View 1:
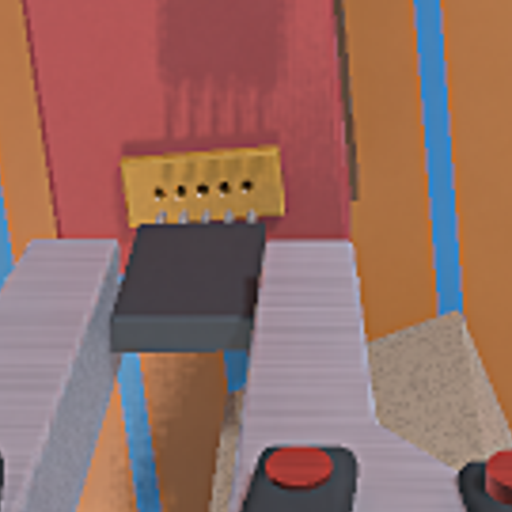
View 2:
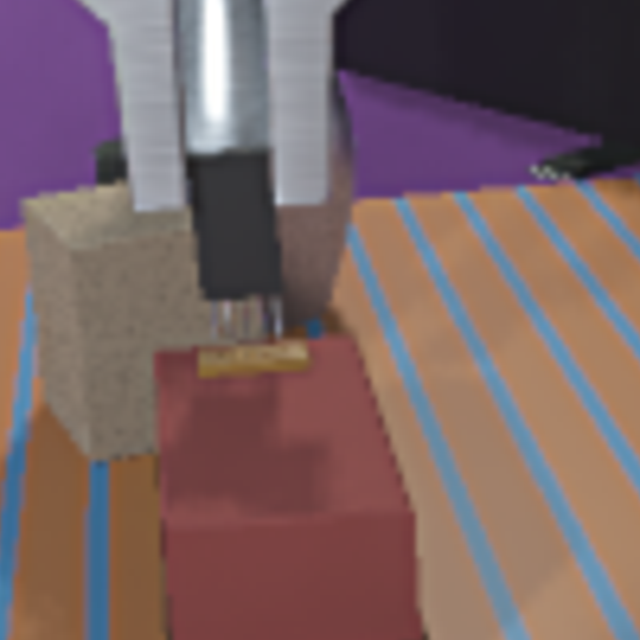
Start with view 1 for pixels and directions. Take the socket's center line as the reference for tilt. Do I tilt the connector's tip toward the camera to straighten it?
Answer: Yes.
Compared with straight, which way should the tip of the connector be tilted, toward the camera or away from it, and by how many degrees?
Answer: Toward the camera, 4°
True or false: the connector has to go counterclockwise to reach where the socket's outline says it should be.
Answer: True.
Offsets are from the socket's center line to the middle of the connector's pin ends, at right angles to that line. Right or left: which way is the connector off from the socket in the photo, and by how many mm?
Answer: Right, 1 mm
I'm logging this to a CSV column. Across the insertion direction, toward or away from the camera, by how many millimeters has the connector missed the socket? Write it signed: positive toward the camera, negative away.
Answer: -2
